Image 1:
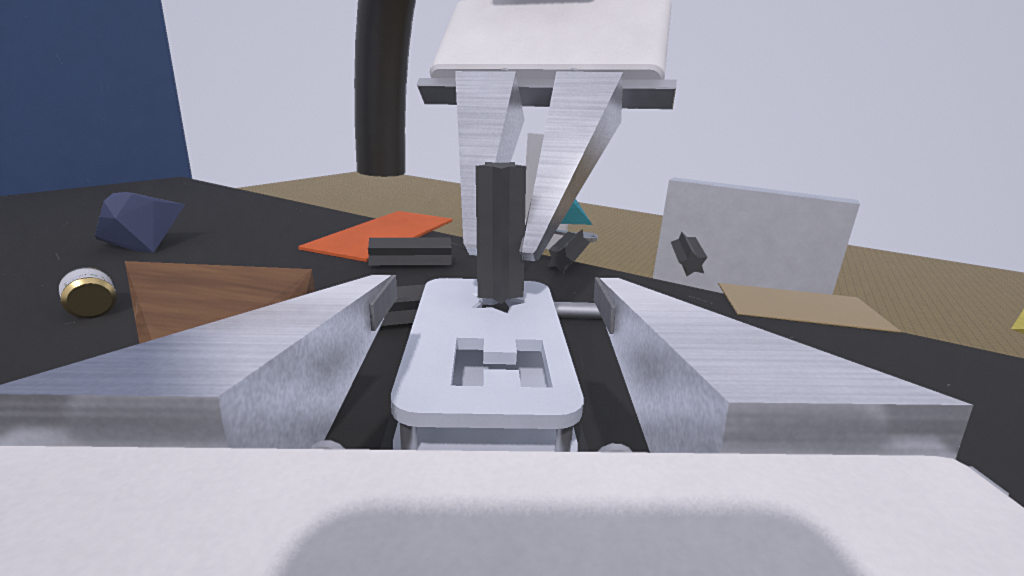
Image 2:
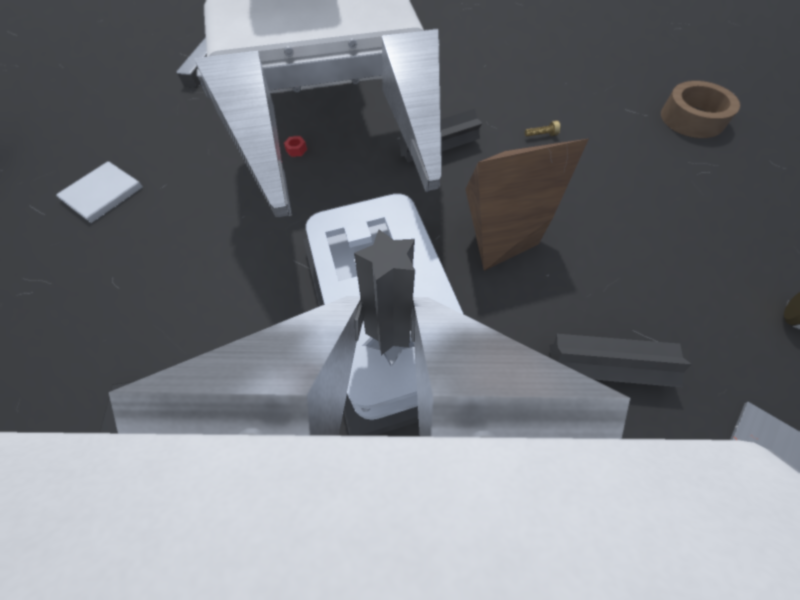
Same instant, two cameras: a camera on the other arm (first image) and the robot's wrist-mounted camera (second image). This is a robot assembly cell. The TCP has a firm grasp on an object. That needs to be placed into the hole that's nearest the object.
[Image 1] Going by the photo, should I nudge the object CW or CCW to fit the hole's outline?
Nudge it 18° CCW.

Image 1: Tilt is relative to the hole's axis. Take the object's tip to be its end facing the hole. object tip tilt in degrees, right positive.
2

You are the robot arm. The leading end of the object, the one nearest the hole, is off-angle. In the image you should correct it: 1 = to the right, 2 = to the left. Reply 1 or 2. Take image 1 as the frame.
2

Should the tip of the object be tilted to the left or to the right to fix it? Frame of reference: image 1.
The tip should be tilted to the left.

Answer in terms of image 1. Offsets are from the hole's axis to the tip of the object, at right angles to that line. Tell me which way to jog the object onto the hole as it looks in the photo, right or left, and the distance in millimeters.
Left, 1.1 millimeters
